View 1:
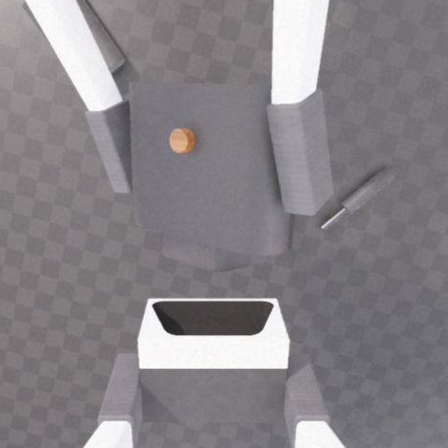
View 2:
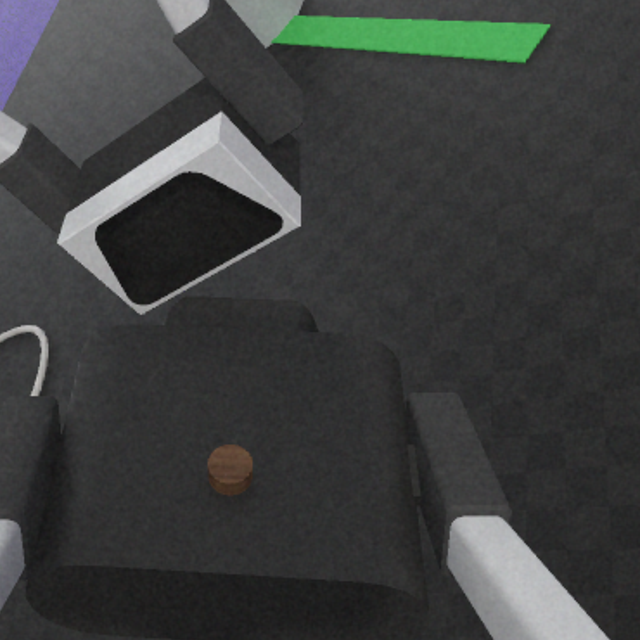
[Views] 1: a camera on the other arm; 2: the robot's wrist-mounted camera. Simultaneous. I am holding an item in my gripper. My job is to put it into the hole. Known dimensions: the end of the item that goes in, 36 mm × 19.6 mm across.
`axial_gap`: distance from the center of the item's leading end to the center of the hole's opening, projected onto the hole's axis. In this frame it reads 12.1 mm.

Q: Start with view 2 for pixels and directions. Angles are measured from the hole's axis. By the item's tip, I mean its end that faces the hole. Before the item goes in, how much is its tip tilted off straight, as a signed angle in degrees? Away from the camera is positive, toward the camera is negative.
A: -2.0°
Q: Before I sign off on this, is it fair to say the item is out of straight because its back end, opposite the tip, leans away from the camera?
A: Yes
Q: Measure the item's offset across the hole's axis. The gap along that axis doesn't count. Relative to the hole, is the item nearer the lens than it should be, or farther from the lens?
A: Farther
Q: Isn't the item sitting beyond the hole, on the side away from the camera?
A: Yes
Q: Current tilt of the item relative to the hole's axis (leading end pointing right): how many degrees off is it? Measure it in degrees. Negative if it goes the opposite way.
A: -0.2
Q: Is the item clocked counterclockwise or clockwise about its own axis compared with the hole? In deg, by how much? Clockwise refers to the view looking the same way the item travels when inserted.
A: clockwise, 38.8 degrees
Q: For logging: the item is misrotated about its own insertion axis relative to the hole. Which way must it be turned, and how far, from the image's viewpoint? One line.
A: counterclockwise 38.8 degrees
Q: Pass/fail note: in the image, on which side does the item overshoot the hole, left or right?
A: Right
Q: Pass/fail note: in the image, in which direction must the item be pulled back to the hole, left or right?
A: Left
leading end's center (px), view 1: (206, 256)
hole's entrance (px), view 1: (213, 317)
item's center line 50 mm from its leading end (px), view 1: (210, 93)
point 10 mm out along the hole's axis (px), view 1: (213, 286)
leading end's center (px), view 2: (241, 332)
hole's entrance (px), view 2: (176, 236)
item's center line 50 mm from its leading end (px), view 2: (225, 591)
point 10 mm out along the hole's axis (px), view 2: (170, 271)
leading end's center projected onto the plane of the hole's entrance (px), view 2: (243, 288)
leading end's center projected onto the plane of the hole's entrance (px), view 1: (206, 290)
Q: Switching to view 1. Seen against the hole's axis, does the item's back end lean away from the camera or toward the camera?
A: away
